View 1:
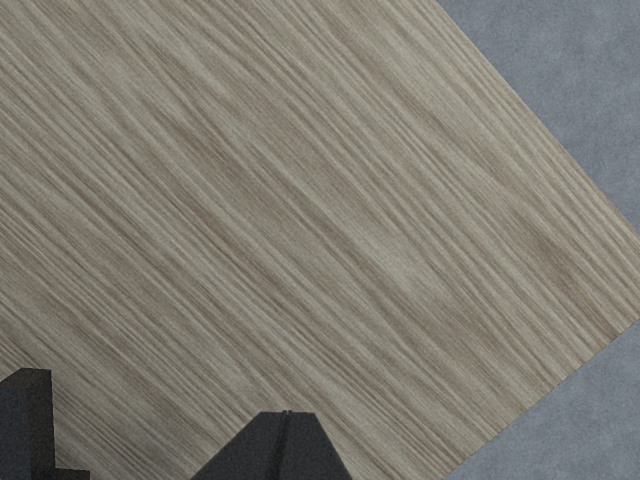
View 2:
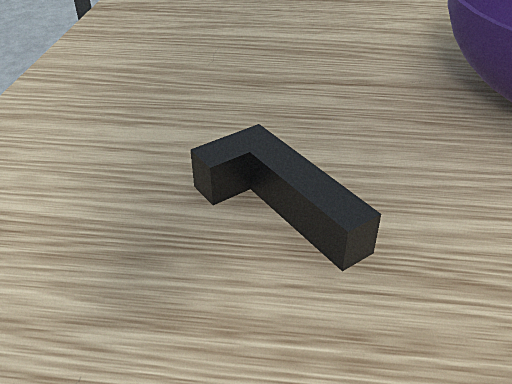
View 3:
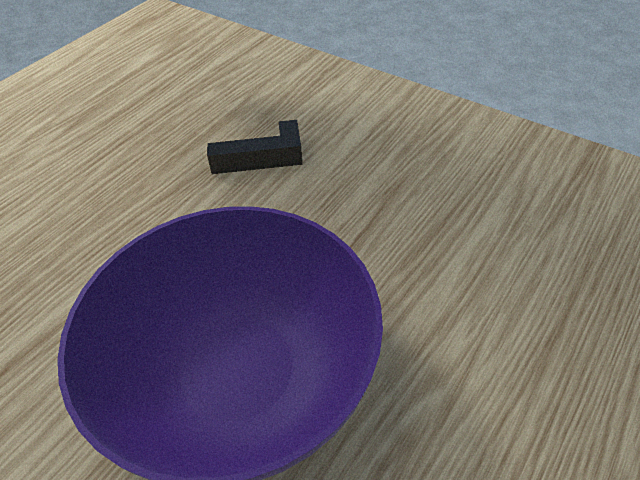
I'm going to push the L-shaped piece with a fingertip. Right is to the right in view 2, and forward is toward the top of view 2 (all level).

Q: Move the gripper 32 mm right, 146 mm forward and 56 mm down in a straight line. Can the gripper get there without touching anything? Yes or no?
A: Yes
